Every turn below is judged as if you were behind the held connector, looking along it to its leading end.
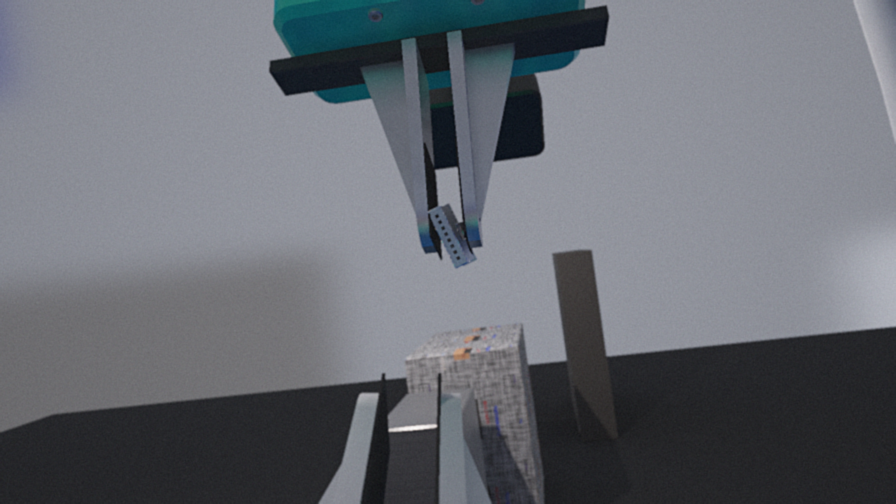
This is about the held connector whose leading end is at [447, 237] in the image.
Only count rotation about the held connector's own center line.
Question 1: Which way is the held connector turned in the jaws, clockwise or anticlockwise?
Clockwise

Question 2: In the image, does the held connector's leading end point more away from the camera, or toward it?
Toward
